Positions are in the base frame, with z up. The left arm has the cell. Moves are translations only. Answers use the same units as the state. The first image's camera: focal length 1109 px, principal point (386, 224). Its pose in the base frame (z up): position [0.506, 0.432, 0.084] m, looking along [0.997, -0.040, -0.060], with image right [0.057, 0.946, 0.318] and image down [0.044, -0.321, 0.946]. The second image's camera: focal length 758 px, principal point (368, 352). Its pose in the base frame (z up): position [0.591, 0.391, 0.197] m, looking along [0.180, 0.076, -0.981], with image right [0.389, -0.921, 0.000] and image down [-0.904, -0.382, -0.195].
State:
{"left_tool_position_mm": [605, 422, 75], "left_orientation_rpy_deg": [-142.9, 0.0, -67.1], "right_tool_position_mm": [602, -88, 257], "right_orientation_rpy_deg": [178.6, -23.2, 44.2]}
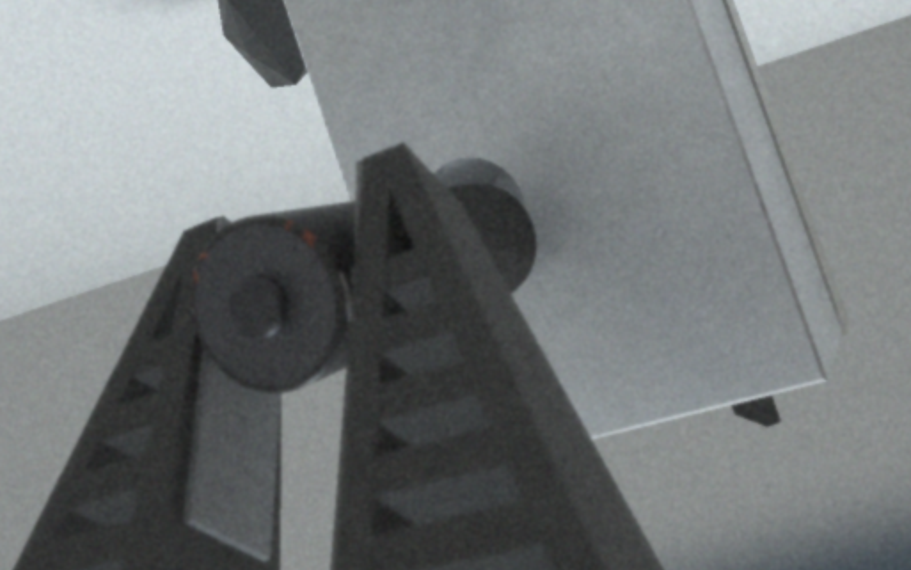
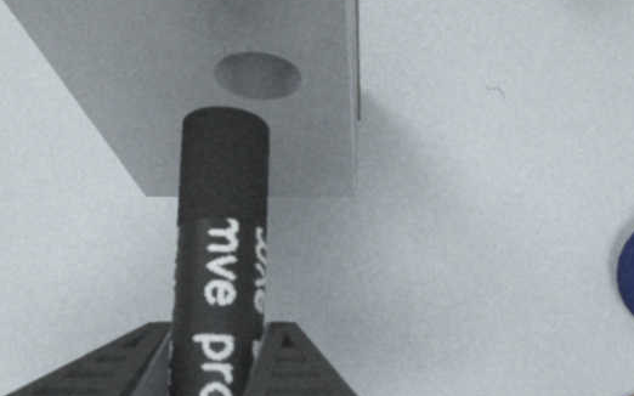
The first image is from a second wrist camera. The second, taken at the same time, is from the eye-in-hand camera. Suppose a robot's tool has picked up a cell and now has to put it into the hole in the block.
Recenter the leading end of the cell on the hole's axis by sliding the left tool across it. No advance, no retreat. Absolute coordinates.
[607, 418, 71]

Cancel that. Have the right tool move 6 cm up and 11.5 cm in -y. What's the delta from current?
[0, -115, 60]

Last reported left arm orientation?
[-142.9, 0.0, -67.1]
